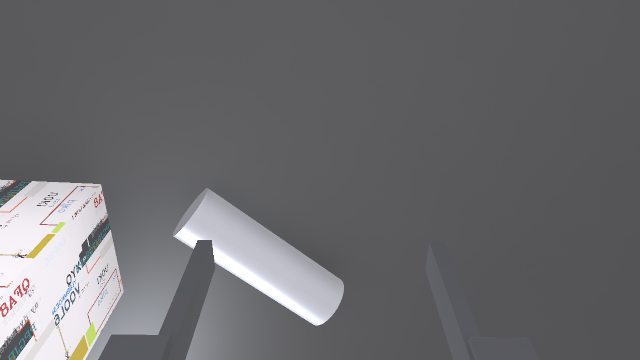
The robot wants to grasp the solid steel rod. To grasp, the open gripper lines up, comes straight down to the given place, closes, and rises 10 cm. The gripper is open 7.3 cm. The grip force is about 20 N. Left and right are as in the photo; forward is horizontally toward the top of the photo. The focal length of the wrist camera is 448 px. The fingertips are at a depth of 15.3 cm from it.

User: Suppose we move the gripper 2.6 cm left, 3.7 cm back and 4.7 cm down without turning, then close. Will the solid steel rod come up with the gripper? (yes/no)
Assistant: yes
